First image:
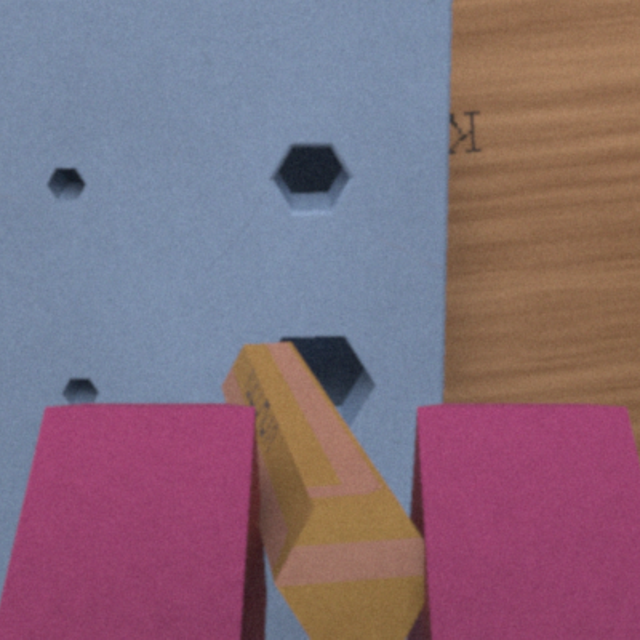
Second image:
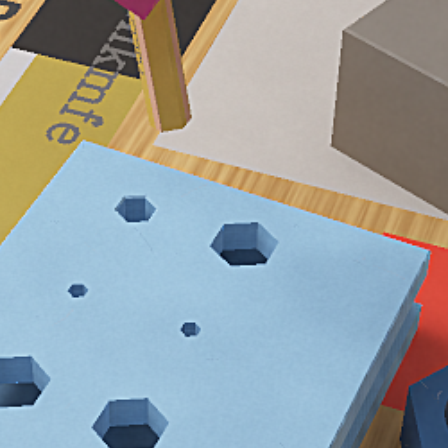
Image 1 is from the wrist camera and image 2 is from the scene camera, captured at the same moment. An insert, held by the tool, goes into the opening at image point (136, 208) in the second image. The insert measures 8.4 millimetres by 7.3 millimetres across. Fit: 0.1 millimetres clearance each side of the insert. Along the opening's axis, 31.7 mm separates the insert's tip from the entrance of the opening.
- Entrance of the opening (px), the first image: (311, 179)
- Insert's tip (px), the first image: (268, 383)
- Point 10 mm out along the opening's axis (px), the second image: (136, 173)
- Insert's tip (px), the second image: (170, 121)
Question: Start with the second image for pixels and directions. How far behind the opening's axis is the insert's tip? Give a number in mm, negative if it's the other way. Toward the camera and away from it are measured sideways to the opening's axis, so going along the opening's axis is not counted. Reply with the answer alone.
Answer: -9.0
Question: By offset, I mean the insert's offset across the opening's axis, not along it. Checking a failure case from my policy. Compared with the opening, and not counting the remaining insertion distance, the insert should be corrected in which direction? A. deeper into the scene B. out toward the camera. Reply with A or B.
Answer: A
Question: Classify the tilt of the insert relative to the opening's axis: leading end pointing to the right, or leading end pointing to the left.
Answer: Right
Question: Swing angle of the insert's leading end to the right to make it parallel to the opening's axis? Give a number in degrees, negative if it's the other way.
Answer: -9.6
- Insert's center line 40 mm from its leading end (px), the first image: (331, 518)
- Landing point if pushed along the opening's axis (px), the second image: (169, 237)
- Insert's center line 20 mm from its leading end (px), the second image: (153, 30)
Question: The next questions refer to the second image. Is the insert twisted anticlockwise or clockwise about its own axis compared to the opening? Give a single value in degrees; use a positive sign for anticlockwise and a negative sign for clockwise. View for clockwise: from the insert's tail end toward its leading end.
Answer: 0.0
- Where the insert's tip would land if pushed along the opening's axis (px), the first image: (267, 267)
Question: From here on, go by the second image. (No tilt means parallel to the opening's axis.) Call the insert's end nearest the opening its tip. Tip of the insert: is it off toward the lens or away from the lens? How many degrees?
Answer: Toward the lens, 10.6°
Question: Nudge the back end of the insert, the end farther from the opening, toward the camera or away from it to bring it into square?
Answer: Toward the camera
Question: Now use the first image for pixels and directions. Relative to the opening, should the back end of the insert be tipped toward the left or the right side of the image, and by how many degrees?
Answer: Toward the left side, 5.9 degrees
